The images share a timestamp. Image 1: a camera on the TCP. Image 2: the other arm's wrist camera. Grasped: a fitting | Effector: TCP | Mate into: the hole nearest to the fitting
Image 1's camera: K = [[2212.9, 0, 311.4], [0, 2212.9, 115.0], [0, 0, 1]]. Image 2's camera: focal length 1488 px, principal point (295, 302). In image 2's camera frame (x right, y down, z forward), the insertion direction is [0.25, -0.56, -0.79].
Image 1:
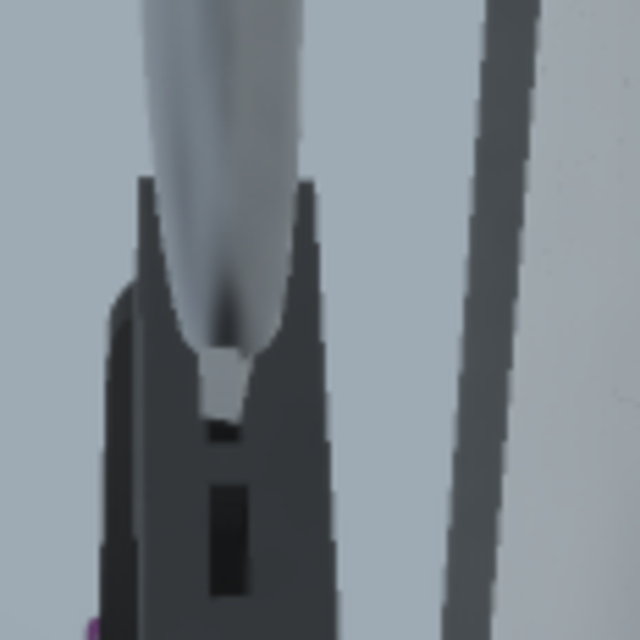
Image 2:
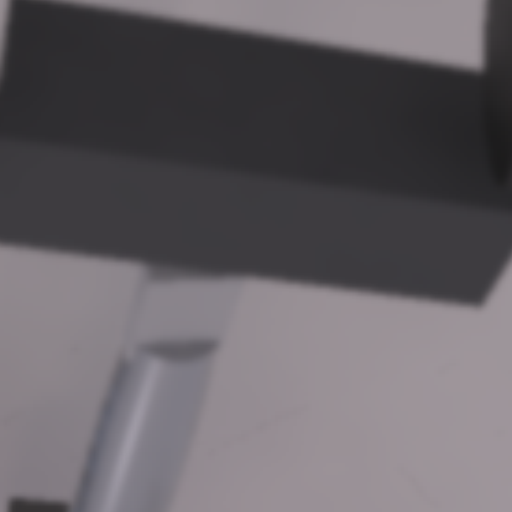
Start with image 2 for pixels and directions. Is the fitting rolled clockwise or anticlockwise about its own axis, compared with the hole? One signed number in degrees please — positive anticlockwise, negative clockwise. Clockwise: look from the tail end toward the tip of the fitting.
-12
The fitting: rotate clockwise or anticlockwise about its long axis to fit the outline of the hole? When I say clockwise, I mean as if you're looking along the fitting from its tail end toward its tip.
anticlockwise
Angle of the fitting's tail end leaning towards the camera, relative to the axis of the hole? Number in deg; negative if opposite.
4
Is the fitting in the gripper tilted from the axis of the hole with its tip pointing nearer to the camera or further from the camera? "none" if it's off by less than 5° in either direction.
none
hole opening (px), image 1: (225, 391)
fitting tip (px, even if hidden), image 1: (231, 369)
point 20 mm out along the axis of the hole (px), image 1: (237, 284)
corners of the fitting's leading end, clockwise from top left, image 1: (224, 318), (258, 323), (238, 422), (203, 416)
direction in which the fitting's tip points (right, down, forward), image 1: [-0.02, 0.57, 0.82]
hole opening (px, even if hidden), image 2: (241, 215)
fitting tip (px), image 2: (194, 268)
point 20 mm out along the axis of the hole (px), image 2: (202, 324)
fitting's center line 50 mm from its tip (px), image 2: (119, 510)
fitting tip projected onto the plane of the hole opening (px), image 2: (213, 212)
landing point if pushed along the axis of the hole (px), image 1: (226, 418)
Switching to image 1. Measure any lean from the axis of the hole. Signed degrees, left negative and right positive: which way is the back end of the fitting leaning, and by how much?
-4°
